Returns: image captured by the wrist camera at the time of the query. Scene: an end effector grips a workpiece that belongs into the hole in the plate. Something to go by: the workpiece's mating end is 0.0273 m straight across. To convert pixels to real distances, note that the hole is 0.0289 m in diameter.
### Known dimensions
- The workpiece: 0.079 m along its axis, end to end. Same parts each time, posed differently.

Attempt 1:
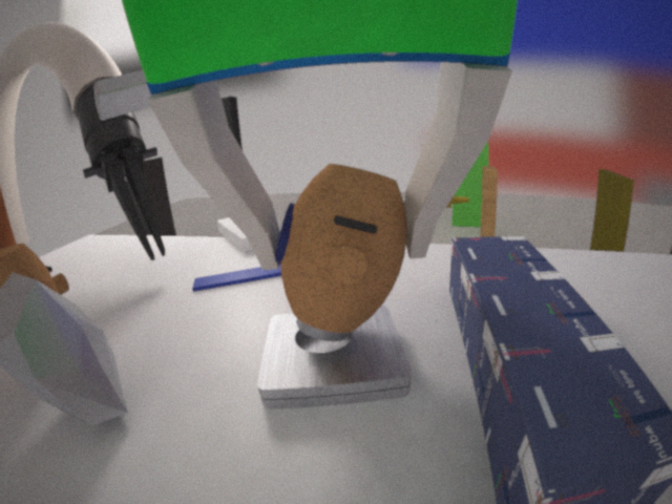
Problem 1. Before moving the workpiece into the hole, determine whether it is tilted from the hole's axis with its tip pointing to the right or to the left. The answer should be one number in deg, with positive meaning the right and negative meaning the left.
-19.7
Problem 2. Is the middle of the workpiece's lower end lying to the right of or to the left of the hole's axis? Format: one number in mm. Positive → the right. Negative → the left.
0
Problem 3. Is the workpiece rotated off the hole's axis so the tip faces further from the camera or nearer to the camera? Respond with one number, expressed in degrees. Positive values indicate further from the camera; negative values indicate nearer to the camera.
-9.3
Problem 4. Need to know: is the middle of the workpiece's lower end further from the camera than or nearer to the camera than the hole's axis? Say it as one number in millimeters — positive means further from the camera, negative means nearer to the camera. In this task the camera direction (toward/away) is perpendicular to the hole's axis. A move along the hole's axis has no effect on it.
-2
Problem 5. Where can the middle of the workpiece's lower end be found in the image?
[322, 329]

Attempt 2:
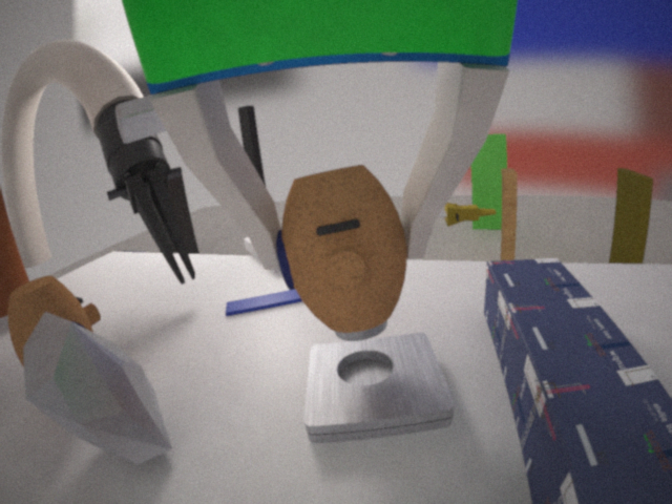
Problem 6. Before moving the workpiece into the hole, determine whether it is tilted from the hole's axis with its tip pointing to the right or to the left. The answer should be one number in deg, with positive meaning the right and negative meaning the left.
5.2
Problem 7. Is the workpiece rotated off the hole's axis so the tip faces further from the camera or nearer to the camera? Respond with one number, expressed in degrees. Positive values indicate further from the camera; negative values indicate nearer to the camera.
-7.5
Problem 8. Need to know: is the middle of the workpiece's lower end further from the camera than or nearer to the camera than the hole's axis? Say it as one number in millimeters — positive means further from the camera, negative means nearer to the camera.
7
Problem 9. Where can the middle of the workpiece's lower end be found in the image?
[361, 328]

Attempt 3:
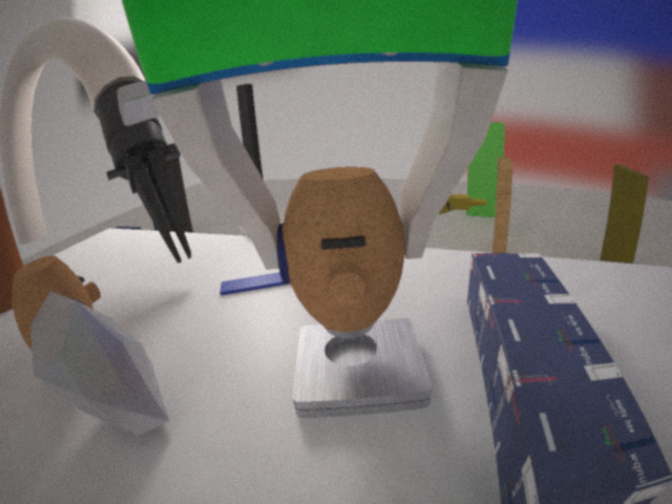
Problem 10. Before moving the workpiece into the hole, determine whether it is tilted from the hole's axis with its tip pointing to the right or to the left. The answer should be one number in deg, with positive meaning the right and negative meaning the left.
0.0
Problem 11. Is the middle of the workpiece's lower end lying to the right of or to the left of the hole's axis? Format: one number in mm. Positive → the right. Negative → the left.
0
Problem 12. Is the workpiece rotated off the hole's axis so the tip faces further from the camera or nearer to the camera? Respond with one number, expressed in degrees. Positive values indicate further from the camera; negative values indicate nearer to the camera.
0.0
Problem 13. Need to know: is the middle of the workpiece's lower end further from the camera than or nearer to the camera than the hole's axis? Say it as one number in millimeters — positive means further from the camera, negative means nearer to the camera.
0
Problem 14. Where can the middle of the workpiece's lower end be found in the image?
[349, 323]

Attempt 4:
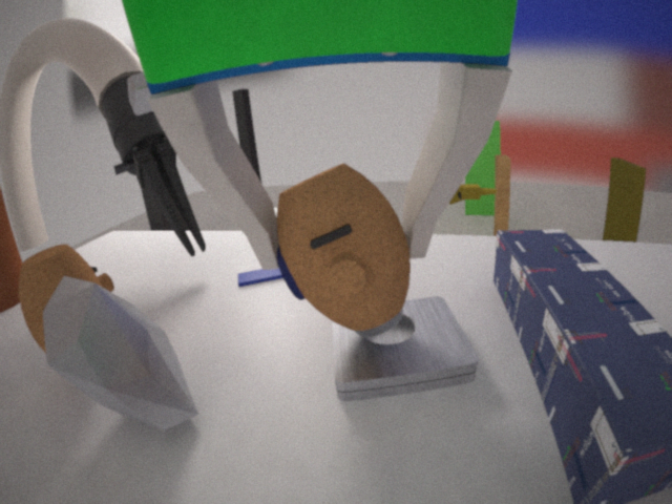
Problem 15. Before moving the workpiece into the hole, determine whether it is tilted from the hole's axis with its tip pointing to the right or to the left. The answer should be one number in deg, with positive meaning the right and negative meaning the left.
19.2
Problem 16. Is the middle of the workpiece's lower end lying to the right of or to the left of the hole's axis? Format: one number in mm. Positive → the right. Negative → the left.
-5
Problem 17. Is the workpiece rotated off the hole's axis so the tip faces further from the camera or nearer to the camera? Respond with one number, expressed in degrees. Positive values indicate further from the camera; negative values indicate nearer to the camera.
-3.5
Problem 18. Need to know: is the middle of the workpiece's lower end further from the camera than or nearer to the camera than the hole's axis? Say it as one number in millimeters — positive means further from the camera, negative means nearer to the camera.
-4
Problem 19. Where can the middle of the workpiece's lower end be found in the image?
[379, 321]

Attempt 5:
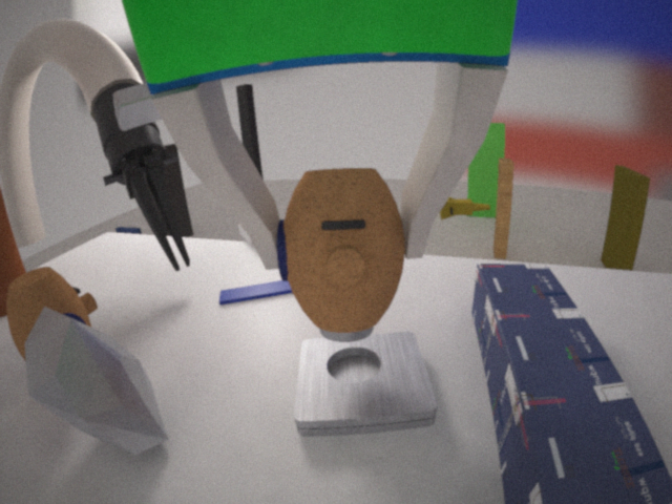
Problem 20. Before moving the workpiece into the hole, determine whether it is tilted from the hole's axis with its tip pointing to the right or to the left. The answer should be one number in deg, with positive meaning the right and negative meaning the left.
-2.1
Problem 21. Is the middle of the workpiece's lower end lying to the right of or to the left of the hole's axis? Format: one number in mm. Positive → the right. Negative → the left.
-3
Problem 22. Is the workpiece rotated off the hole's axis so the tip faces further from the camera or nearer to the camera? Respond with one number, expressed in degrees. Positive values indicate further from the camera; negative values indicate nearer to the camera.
-12.1
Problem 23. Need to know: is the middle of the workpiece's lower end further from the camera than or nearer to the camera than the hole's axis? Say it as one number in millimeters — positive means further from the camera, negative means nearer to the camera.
0
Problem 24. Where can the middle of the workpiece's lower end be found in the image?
[346, 331]

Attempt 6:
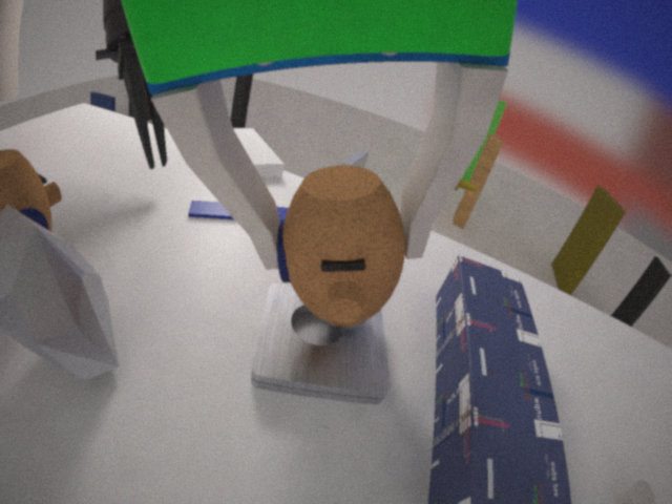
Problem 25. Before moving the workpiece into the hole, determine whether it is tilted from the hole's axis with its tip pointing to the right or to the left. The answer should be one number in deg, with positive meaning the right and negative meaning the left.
15.3
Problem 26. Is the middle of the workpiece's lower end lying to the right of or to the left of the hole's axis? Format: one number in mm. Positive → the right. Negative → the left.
12
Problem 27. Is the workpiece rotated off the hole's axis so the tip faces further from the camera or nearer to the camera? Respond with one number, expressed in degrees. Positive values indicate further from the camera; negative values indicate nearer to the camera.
5.6
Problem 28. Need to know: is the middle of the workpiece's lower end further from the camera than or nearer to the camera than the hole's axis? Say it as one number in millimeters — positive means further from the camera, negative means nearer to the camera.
12
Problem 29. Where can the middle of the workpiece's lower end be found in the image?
[346, 311]
